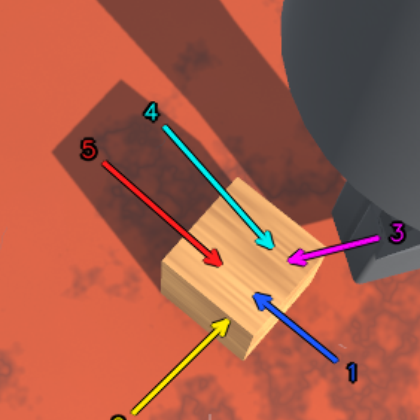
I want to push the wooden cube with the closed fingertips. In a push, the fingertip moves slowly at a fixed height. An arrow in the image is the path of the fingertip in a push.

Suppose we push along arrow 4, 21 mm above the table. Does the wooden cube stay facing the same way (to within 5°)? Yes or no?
No
